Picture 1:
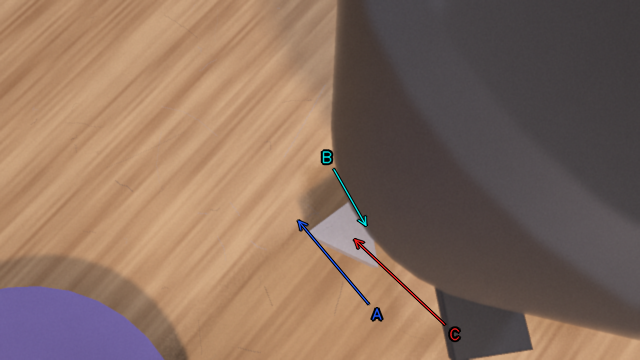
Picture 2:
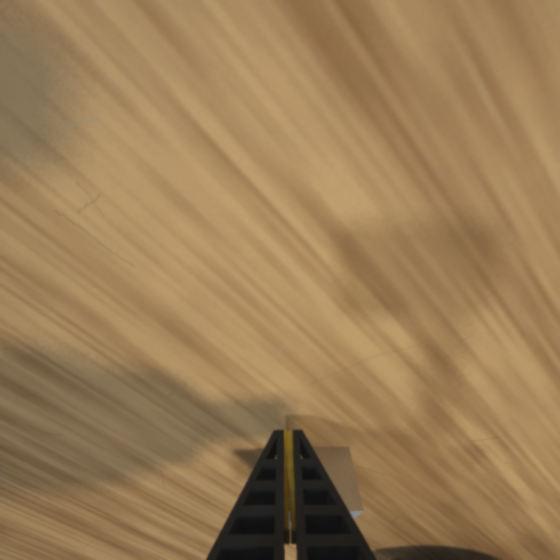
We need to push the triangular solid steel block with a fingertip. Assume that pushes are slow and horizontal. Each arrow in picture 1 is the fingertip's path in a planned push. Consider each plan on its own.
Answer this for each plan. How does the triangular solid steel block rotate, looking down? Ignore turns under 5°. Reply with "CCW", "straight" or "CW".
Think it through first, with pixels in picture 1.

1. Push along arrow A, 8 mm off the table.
Center of mass: (348, 232)
Path: (368, 303) to (298, 221)
Looking along the push, its line passes 13 mm left of the center of mass.
Pushing on the left turns it clockwise.
Answer: CW

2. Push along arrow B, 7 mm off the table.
Center of mass: (348, 232)
Path: (333, 169) to (365, 225)
Looking along the push, its line passes 9 mm left of the center of mass.
Pushing on the left turns it clockwise.
Answer: CW
